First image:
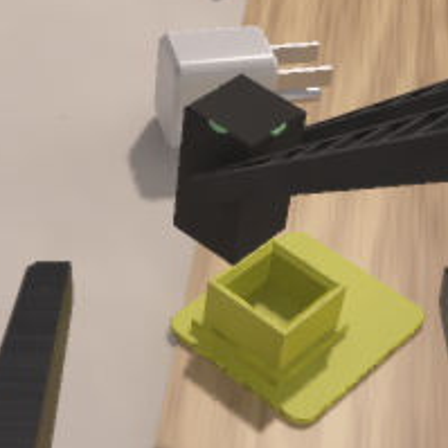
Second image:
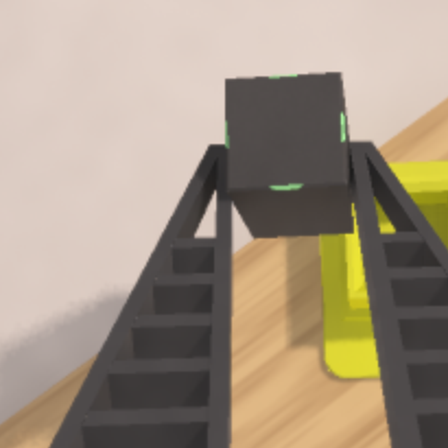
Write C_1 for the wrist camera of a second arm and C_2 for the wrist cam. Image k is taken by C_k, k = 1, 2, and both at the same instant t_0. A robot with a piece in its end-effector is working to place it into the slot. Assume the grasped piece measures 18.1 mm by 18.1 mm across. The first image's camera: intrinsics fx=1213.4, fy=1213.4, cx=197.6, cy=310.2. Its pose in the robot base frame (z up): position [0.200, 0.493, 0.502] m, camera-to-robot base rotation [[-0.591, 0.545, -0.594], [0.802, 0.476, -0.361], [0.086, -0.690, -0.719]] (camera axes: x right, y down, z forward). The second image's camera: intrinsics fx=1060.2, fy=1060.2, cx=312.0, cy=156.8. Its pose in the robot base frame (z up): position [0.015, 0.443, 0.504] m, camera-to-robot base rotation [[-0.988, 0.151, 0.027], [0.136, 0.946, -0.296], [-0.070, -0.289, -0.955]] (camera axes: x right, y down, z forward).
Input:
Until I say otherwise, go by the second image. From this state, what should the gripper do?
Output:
Move the piece 19.2 mm right and 2.8 mm toward the bottom of the picture. Then push it straight in.
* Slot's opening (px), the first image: (278, 283)
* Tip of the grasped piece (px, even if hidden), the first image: (229, 228)
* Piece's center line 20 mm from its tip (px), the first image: (238, 159)
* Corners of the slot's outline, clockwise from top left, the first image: (224, 281), (273, 246), (330, 284), (283, 322)
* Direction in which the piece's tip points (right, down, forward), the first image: [-0.09, 0.69, 0.72]
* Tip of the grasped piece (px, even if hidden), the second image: (302, 187)
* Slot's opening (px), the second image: (406, 235)
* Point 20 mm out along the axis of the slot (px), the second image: (408, 211)
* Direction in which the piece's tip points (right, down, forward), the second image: [0.07, 0.29, 0.95]
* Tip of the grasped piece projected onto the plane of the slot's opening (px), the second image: (312, 223)
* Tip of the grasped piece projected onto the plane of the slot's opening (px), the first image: (217, 313)
